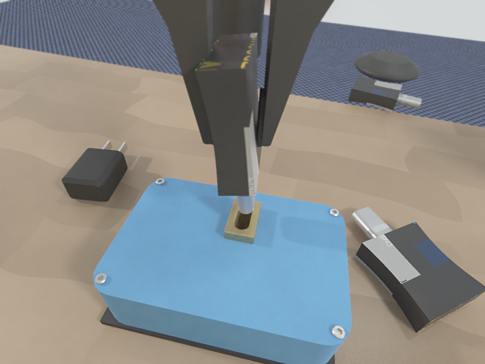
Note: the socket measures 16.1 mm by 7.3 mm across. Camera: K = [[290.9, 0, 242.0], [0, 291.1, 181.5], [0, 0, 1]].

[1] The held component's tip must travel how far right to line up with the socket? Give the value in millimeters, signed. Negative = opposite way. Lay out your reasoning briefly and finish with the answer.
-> Tip at (247, 202), socket at (243, 215)
Gap along the axis ≈ 7.3 mm
Pushed straight in, it lands at (246, 212)
Its miss has a component of 2.3 px right
Scale that way ≈ 2.0 px/mm
Offset = 2.3 / 2.0 = 1.2 mm
=> -1.2

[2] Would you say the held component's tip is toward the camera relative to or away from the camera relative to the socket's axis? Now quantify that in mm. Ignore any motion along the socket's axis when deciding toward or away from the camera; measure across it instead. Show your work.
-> Tip at (247, 202), socket at (243, 215)
Gap along the axis ≈ 7.3 mm
Pushed straight in, it lands at (246, 212)
Its miss has a component of 3.2 px away from the camera
Scale that way ≈ 1.53 px/mm
Offset = 3.2 / 1.53 = 2.1 mm
=> 2.1 mm away

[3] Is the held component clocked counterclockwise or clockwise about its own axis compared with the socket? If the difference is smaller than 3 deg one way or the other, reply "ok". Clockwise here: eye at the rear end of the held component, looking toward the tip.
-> Counterclockwise

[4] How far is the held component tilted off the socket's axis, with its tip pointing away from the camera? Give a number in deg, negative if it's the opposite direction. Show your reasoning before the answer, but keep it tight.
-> If it were straight, the held component would be seen about 43° from end-on
It's seen about 47° from end-on
Its rear end leans 47 - 43 = 4° away from the camera, so its tip points toward the camera
=> -4

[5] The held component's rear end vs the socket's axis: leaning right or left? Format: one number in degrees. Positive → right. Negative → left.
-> -8

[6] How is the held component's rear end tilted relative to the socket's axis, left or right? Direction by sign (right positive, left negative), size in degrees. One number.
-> -8

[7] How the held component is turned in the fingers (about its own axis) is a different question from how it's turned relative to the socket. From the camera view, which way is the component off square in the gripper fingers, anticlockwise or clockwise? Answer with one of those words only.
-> clockwise

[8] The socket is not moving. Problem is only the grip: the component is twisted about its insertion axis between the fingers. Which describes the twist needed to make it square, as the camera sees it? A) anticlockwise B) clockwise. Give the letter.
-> A
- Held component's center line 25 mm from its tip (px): (242, 160)
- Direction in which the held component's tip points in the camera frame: [0.09, 0.78, 0.62]
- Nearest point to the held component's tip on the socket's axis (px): (244, 205)
